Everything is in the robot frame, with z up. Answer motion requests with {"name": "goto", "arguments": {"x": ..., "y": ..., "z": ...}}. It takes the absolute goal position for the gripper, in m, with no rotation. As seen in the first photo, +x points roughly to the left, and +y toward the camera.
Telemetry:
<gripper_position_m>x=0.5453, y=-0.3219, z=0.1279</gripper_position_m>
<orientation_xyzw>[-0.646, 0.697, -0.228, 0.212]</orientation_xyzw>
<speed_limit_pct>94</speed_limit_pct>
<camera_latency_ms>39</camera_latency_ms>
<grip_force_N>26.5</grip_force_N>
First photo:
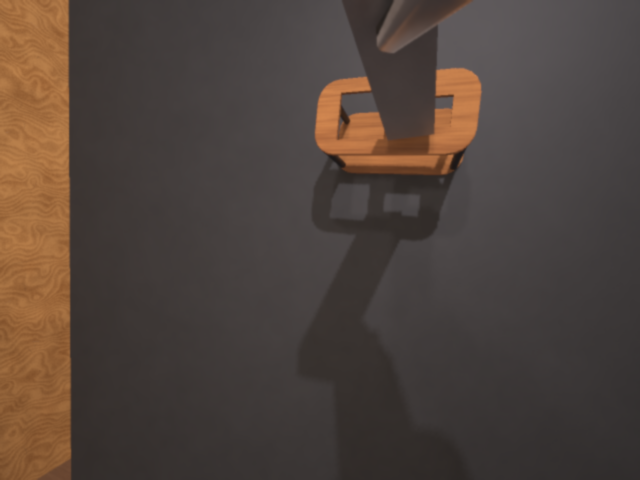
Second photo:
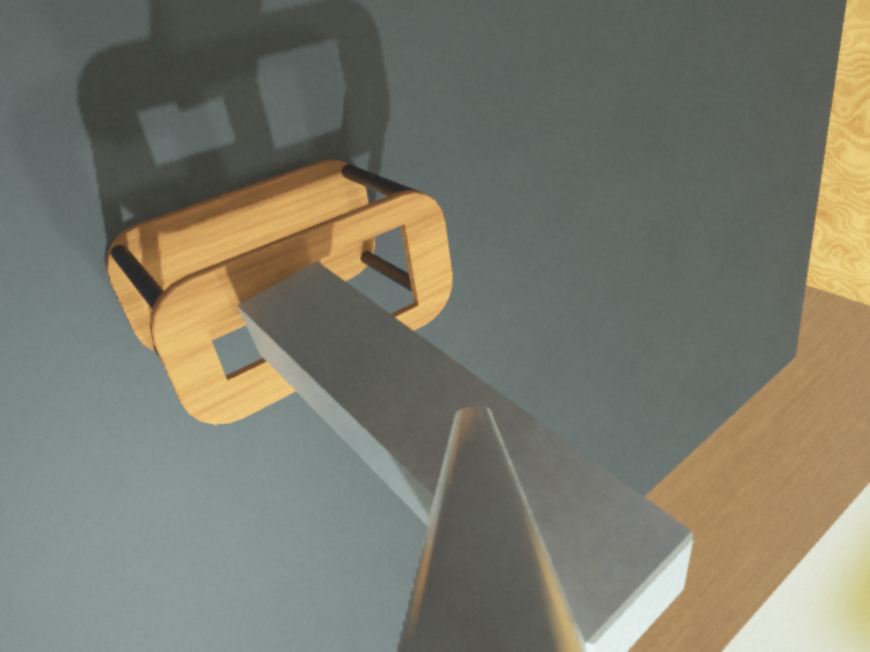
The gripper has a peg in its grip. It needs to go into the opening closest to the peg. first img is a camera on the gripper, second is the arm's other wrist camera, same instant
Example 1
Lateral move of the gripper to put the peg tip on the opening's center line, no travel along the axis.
{"name": "goto", "arguments": {"x": 0.5361, "y": -0.3280, "z": 0.1279}}
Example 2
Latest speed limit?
94%
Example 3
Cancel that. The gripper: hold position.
{"name": "goto", "arguments": {"x": 0.5453, "y": -0.3219, "z": 0.1279}}
